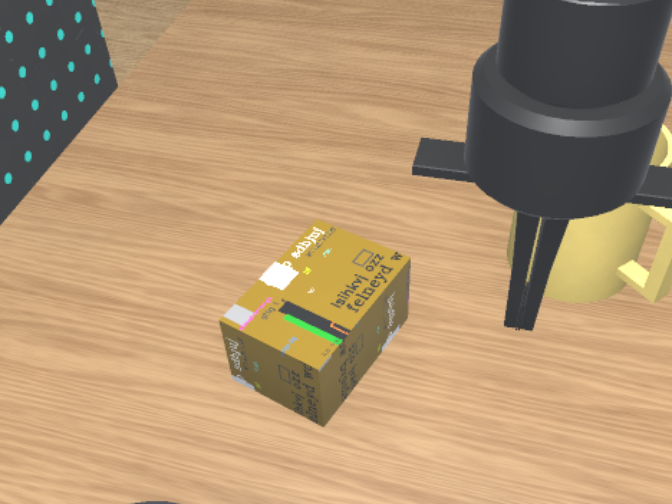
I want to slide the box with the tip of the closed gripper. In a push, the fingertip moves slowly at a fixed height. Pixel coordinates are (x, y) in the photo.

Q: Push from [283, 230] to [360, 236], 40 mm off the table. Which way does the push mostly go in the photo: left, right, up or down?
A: right

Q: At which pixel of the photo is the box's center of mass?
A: [320, 319]

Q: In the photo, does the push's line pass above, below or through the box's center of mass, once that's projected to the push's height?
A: Above it

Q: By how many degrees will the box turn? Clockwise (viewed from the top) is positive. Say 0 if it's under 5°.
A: 29
